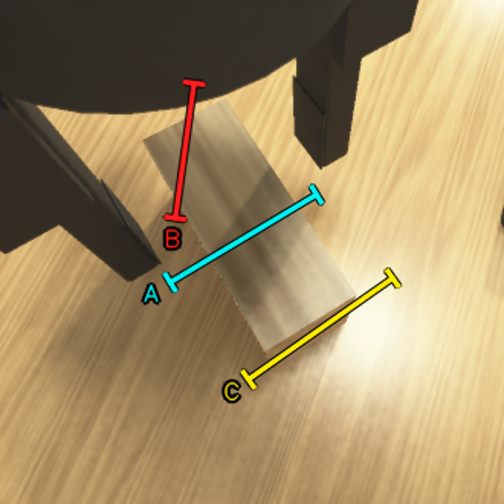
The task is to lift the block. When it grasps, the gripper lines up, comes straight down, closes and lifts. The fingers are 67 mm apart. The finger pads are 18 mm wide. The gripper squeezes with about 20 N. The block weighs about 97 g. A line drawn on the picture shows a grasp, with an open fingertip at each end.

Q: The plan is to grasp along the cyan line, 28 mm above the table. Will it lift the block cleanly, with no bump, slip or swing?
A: Yes.
